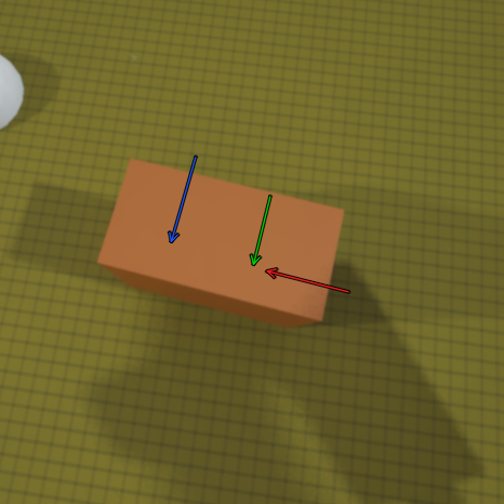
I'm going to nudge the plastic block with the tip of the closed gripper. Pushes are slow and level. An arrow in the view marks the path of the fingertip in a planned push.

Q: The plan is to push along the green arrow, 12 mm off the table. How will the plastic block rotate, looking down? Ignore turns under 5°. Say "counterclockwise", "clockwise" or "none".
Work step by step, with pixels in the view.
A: The push goes from (270, 196) to (253, 264).
In the view, it goes mostly down.
The center of mass is at (219, 254). Projected to the push's height, it's at (218, 263).
The push's line passes right of the center of mass.
Pushing down, right of the center of mass, turns it clockwise.
Answer: clockwise
